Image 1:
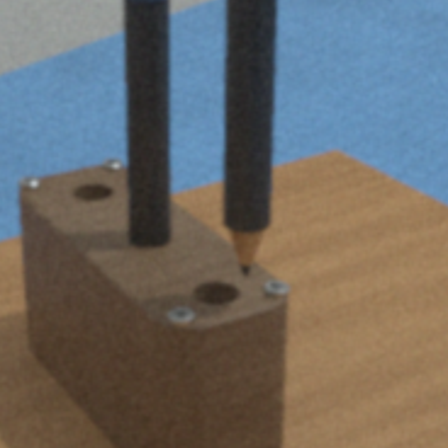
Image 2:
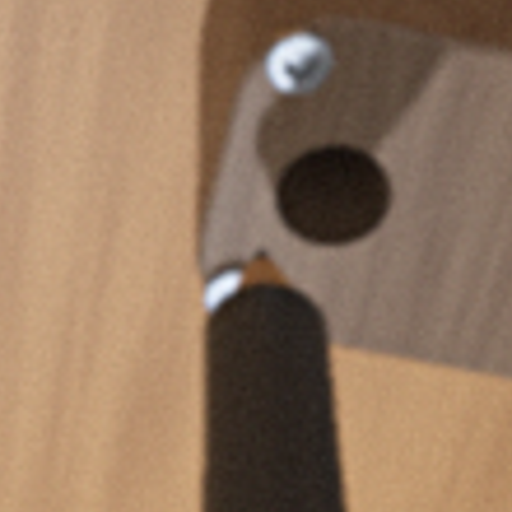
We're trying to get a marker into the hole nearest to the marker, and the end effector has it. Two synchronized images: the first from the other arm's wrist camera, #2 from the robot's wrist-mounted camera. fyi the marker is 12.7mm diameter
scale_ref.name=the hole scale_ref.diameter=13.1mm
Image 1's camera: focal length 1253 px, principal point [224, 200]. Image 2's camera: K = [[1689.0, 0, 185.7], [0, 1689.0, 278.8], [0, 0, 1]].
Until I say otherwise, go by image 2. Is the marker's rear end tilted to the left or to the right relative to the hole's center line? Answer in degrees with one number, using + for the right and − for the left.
0

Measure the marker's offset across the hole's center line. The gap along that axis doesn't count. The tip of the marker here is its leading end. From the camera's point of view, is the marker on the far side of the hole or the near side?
The far side

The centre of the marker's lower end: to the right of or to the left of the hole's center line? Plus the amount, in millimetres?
8.4 mm left

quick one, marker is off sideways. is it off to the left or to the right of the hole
to the left
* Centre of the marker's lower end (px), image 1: [245, 275]
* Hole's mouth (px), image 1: [216, 293]
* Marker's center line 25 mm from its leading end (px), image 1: [247, 190]
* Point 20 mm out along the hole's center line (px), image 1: [217, 227]
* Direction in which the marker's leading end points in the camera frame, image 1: [-0.01, 0.91, 0.42]
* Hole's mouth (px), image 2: [333, 196]
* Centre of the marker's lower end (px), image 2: [261, 254]
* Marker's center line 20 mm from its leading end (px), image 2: [266, 360]
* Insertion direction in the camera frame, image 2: [0.01, -0.53, 0.85]
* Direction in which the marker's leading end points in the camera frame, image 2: [0.01, -0.53, 0.85]
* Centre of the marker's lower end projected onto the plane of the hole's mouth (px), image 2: [259, 219]
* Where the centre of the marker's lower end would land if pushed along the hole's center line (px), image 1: [245, 300]
